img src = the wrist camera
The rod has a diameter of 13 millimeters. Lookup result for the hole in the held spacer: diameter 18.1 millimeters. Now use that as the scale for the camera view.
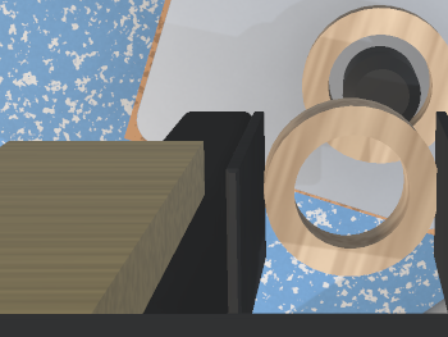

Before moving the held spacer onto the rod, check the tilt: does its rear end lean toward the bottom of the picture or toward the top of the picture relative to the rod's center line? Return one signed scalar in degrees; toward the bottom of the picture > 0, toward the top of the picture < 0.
2

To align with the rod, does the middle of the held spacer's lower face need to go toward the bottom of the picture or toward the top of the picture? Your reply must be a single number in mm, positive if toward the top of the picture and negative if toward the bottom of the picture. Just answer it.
12.8

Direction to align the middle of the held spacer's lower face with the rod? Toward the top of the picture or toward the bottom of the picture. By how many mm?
Up, 12.8 mm

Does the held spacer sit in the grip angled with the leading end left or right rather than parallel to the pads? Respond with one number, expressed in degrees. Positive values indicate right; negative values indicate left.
-6

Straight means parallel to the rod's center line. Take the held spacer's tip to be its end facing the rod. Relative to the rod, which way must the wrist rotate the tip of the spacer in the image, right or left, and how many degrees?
Right, 6 degrees

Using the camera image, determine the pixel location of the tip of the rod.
[382, 96]

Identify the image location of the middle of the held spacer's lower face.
[348, 180]

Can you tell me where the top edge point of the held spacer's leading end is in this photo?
[348, 97]

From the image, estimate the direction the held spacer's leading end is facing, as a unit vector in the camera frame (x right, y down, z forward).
[-0.12, -0.18, 0.98]

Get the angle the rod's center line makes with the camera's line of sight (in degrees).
9°

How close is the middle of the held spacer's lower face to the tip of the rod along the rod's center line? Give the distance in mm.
Hard to tell from nearly end-on: roughly 0 to 12 mm. A side view would help.

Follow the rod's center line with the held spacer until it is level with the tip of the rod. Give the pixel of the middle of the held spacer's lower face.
[348, 172]

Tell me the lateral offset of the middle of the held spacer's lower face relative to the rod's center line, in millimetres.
13.9 mm
